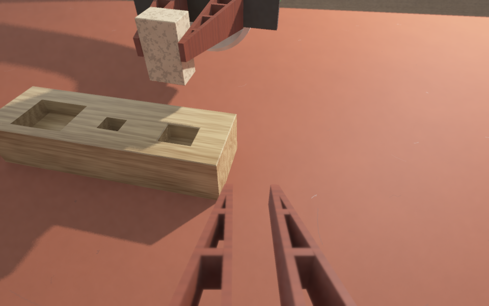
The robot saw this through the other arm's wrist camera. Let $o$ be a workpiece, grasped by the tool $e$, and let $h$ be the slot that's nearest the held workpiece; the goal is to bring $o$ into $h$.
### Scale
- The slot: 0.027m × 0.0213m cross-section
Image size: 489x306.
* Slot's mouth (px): (178, 134)
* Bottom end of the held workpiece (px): (173, 76)
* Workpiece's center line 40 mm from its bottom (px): (162, 15)
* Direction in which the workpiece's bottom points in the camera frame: [-0.02, 0.70, 0.71]
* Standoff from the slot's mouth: 47.2 mm
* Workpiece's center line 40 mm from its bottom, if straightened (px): (161, 14)
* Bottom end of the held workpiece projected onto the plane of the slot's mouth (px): (183, 128)
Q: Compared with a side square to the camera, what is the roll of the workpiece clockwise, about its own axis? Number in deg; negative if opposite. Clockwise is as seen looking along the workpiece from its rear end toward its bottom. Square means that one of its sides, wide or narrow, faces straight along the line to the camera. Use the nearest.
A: 28.8
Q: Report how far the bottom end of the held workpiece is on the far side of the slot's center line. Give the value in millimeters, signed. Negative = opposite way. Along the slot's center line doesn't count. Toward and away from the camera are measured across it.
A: 5.3
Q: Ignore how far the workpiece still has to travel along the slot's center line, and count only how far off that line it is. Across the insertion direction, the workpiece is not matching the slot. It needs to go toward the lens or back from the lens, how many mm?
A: Toward the lens, 5.3 mm.
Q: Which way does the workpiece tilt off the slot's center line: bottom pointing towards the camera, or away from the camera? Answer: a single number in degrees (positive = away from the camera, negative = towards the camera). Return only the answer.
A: 1.2
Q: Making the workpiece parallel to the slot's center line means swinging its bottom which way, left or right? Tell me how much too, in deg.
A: Right, 0.4°
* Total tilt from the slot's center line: 1.2°
